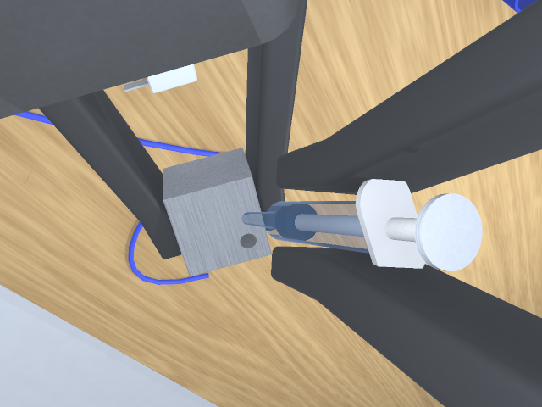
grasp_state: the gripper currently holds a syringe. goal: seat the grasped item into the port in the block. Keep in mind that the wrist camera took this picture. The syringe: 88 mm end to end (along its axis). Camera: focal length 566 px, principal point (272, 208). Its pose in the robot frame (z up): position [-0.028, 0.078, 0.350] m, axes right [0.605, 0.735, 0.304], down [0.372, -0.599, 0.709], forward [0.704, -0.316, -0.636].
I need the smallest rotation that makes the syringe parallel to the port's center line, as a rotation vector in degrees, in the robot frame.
[27, 7, 9]

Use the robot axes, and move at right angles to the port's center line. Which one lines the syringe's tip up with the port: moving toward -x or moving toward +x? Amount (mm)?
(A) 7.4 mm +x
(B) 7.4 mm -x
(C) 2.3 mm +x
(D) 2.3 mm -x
A
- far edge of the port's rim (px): (250, 247)
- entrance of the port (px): (248, 241)

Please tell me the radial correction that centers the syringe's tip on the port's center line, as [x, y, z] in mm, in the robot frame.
[7.4, -6.8, 3.7]

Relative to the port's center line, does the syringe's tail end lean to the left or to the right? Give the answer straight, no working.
right

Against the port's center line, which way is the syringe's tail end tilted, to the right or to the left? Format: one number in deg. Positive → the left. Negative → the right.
-20
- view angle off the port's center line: 31°
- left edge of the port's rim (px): (240, 243)
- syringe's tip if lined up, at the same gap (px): (250, 249)
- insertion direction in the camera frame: [-0.17, -0.46, 0.87]
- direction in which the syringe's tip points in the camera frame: [-0.40, -0.01, 0.92]

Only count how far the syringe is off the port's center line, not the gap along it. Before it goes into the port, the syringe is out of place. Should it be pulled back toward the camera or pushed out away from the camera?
Pushed out

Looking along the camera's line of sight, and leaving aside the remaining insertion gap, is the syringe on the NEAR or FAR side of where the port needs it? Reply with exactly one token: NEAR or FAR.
NEAR
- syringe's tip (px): (247, 218)

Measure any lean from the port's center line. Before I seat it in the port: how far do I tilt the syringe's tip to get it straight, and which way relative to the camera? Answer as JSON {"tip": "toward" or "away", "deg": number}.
{"tip": "toward", "deg": 22}

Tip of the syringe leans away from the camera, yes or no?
Yes
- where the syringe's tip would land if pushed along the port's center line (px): (245, 210)
